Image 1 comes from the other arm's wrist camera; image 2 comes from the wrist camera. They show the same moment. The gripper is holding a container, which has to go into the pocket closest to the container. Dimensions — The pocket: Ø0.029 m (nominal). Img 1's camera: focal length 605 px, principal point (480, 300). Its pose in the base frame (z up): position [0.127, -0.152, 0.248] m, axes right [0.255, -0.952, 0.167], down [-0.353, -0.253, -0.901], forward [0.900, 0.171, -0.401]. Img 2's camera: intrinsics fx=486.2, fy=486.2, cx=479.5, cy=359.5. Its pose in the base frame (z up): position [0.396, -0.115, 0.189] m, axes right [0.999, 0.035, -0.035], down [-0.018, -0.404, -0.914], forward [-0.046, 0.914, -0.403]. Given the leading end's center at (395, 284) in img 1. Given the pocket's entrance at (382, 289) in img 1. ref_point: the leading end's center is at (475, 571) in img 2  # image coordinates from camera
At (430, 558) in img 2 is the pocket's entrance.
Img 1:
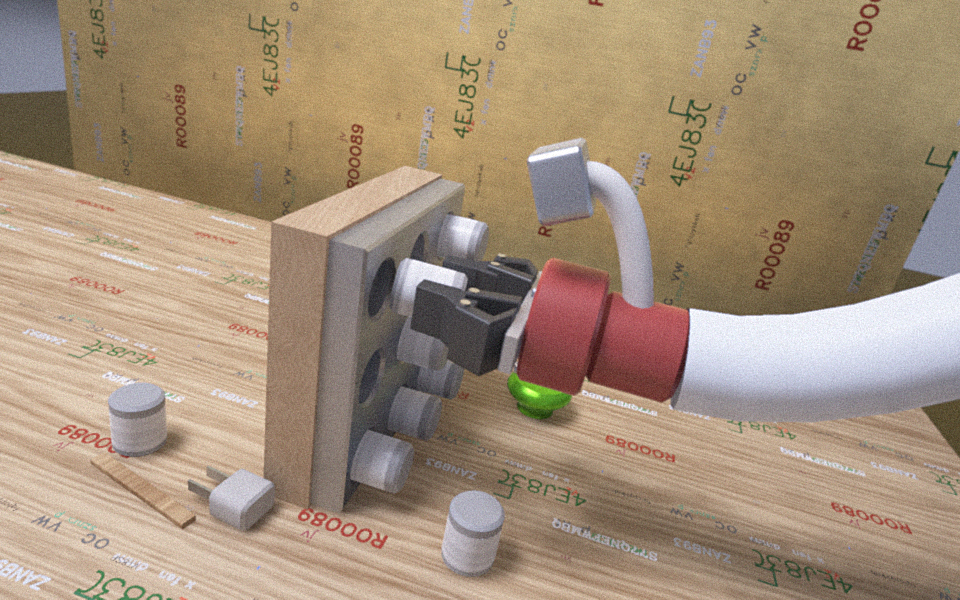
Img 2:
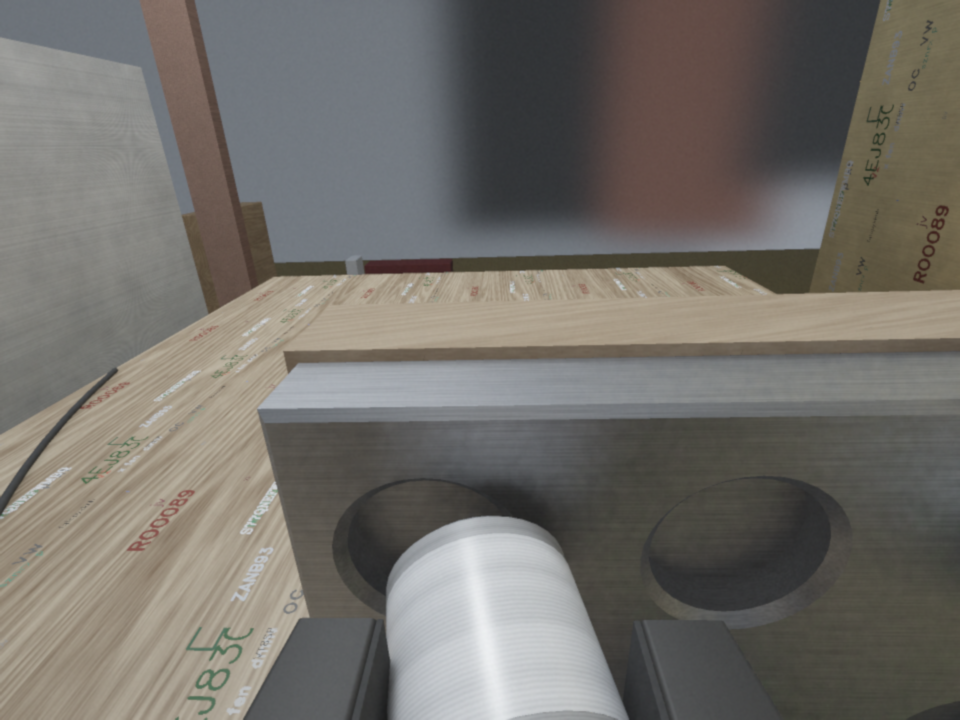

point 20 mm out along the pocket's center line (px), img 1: (420, 299)
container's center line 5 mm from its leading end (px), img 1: (405, 286)
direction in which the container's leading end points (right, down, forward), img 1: [-0.96, -0.26, -0.06]
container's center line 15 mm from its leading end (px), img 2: (494, 668)
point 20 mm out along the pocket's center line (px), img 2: (410, 679)
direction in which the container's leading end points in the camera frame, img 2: [-0.17, -0.48, 0.86]
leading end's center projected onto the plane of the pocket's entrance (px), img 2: (476, 553)
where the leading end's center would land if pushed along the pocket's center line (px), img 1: (388, 282)
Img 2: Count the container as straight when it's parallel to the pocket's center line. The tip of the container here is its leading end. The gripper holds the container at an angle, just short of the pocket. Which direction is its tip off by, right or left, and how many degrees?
Left, 12 degrees
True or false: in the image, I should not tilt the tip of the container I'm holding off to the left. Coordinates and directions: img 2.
True
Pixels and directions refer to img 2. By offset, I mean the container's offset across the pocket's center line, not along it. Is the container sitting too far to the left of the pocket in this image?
No
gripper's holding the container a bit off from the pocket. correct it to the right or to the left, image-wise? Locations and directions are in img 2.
to the left
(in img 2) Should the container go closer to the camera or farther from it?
Farther
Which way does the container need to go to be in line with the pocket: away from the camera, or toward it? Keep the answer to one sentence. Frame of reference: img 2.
It needs to go away from the camera.
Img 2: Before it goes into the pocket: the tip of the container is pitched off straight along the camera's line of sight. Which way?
Toward the lens
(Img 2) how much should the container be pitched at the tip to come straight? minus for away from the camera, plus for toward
-4°
